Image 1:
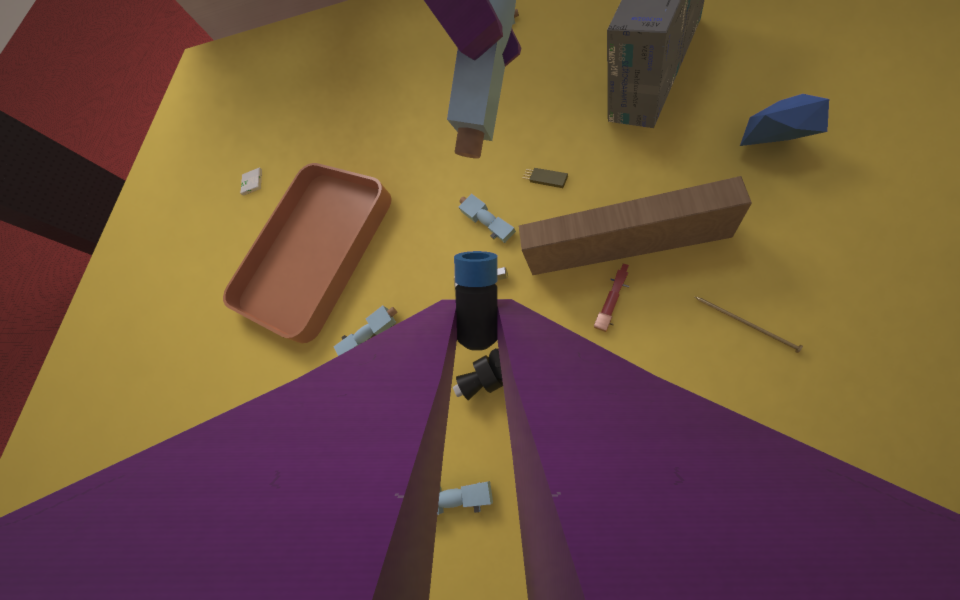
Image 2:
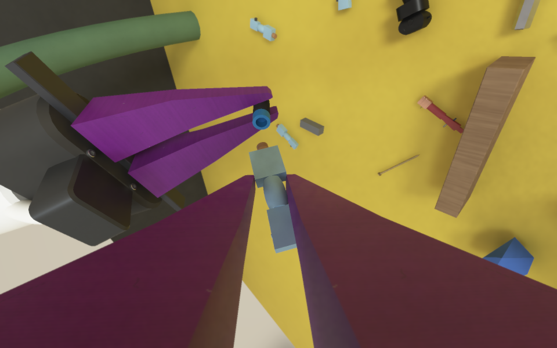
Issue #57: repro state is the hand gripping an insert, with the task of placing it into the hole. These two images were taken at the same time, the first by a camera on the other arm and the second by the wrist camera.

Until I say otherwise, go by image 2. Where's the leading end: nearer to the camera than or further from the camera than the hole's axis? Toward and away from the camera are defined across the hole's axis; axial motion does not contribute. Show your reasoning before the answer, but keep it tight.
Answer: Image 2: leading end at (262, 145), hole at (261, 122)
Image 1: leading end at (467, 155), hole at (475, 256)
Let g be the gap along the axis, d the offset away from image 2's camera, and s the offset to the right in image 2
s ≈ 0.4 mm
In image 2 it looks 11.9 mm out along the axis: 0.58 g + 0.82 d = 11.9
In image 1 it looks 22.7 mm out along the axis: 0.97 g - 0.08 d + 0.22 s = 22.7
Solving: g = 23.2 mm, d = -1.9 mm
So: nearer
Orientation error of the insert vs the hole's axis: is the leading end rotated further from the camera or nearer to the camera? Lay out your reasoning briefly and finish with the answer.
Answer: If it were straight, the insert would be seen about 41° from end-on
It's seen about 49° from end-on
Its back end leans 49 - 41 = 8° further from the camera, so its leading end points nearer to the camera
So: nearer
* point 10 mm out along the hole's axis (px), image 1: (475, 214)
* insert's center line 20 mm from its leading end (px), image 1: (482, 60)
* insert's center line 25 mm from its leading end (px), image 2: (273, 185)
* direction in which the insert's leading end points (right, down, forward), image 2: [-0.24, -0.80, 0.54]
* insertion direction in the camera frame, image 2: [-0.05, -0.74, 0.67]
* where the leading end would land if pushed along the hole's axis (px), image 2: (262, 120)
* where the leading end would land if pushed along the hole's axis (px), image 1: (469, 255)
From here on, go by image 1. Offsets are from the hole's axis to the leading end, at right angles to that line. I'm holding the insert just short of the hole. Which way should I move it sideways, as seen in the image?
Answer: Right.
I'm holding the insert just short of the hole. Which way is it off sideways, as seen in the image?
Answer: Left.
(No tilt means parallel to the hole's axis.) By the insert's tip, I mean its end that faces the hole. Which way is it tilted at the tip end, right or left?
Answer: left
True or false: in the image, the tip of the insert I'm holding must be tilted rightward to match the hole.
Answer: True
